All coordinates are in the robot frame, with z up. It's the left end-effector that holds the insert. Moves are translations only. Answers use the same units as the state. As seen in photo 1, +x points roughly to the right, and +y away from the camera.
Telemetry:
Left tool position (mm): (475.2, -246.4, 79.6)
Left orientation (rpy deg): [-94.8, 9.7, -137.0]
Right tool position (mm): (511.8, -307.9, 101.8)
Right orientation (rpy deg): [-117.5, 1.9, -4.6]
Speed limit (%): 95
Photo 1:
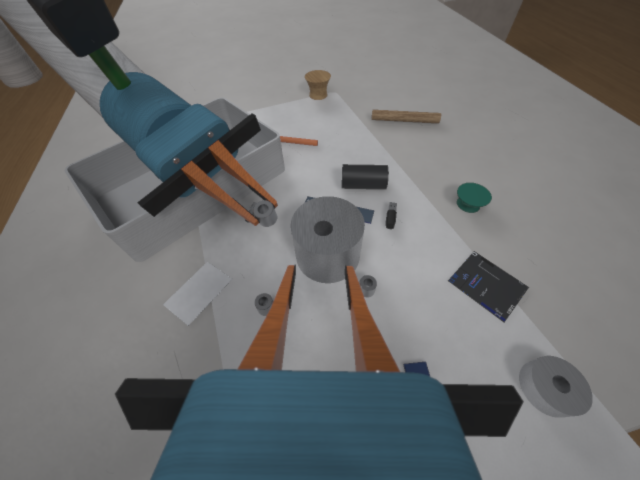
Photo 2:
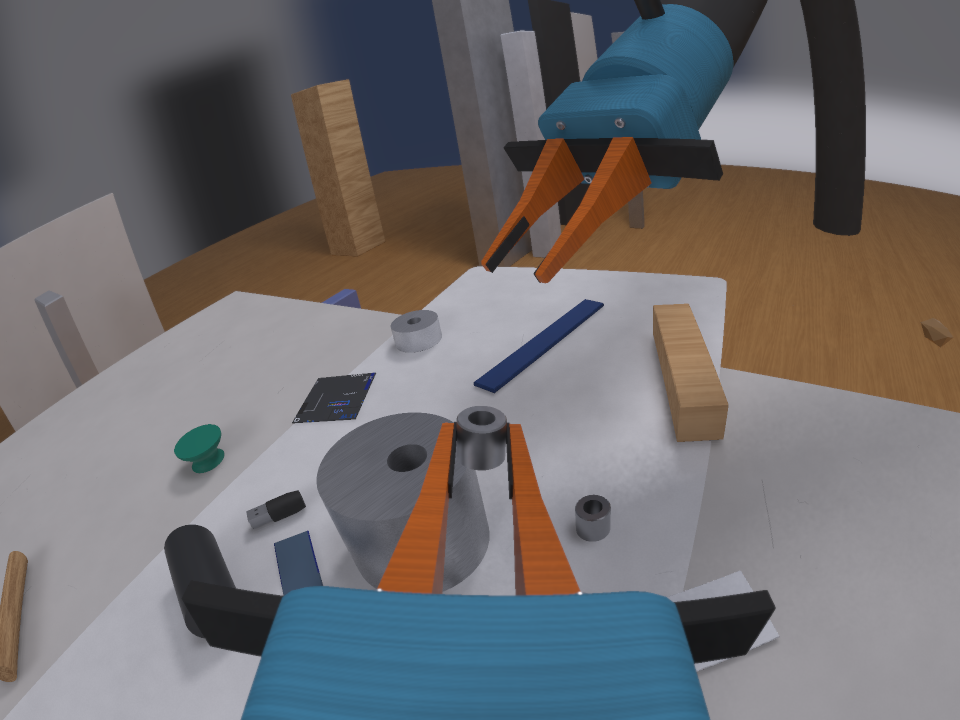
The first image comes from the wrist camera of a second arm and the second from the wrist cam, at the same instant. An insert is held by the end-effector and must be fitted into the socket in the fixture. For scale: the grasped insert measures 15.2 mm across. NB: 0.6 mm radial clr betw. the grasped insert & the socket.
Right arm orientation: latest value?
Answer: [-117.5, 1.9, -4.6]
